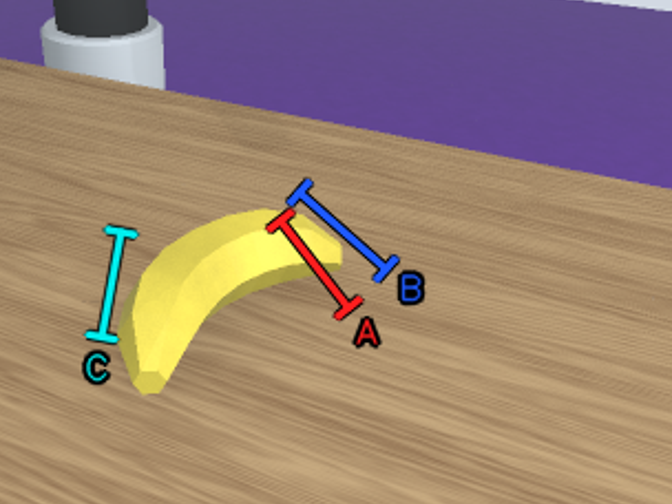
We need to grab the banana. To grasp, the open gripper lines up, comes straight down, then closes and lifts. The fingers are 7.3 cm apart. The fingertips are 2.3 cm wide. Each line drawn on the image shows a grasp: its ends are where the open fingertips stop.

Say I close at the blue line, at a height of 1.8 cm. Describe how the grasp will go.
It slips out as the fingers close.
